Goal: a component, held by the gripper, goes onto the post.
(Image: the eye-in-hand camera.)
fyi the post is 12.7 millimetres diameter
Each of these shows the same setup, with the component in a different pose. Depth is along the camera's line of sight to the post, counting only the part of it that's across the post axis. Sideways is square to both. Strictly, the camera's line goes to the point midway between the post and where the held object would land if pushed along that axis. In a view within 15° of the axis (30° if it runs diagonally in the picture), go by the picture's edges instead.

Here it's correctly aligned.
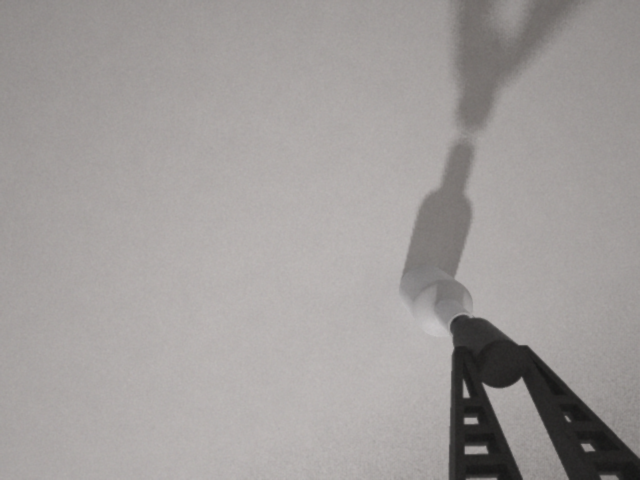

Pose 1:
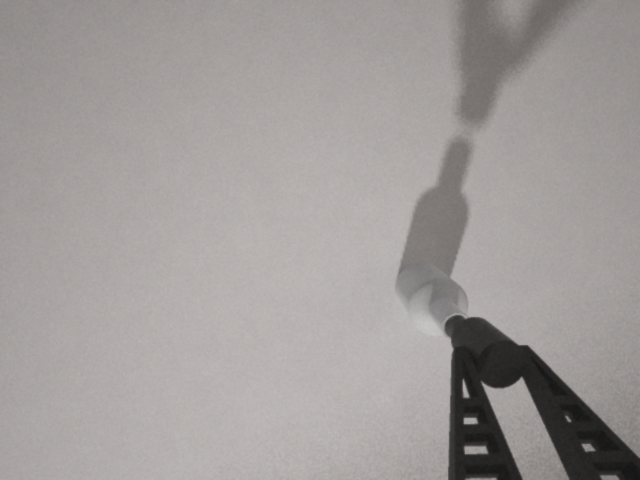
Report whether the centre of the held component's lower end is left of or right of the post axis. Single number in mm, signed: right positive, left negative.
1.6
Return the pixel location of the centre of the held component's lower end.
(472, 337)

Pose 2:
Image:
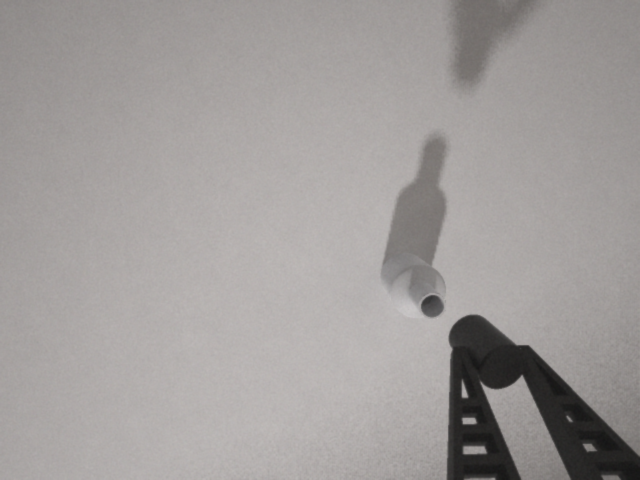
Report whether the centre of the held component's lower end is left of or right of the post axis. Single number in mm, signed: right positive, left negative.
5.6
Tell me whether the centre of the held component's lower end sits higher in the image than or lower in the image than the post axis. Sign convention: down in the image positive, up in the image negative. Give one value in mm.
1.9
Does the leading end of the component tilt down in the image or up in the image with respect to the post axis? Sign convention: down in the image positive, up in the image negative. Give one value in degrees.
-8
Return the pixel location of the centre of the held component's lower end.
(469, 334)

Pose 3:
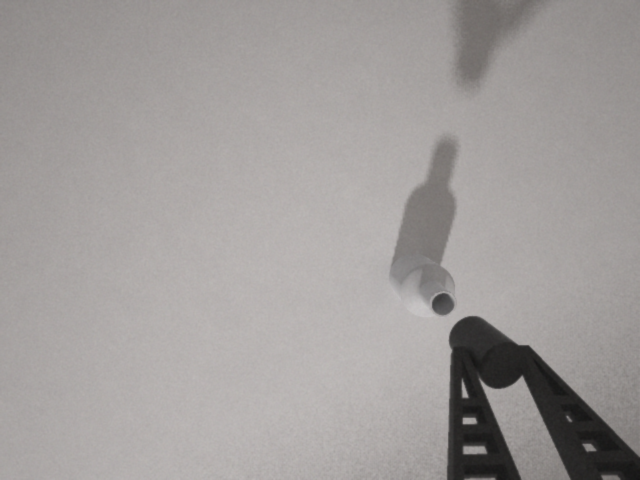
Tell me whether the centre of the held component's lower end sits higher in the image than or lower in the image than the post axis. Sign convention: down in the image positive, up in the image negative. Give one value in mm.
3.4
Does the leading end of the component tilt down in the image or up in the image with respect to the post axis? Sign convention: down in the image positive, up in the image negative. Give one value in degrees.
-5
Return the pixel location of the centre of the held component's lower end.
(469, 336)

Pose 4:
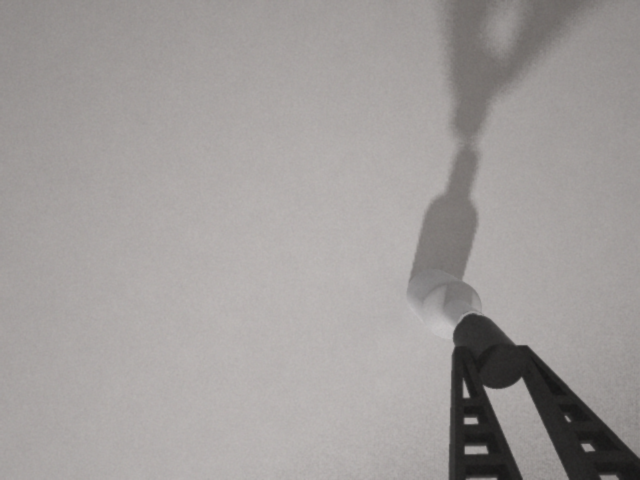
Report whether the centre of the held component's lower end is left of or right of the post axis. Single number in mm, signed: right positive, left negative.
-4.0
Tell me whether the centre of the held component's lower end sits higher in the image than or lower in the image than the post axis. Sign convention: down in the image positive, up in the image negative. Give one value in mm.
-0.2
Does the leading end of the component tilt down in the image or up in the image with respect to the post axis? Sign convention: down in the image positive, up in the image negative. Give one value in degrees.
-9
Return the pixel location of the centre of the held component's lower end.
(474, 335)

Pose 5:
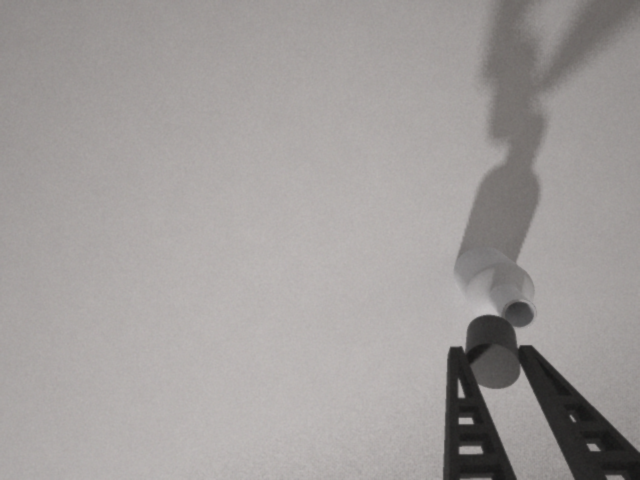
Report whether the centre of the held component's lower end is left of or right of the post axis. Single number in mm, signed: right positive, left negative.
-11.0
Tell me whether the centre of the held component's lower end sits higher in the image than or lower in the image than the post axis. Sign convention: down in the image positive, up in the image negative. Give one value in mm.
6.8
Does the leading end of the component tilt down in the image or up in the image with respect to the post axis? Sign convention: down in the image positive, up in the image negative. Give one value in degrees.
-5
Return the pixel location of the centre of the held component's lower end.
(490, 334)

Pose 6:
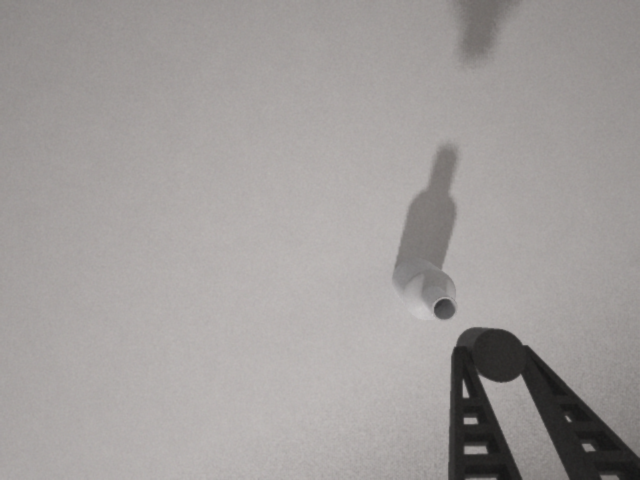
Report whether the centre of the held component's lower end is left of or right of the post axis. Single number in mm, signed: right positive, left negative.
0.2
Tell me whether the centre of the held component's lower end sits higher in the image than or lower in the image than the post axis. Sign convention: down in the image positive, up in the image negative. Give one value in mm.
3.1
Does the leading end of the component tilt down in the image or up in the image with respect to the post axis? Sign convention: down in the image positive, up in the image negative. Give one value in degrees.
20
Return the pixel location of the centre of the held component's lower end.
(478, 349)
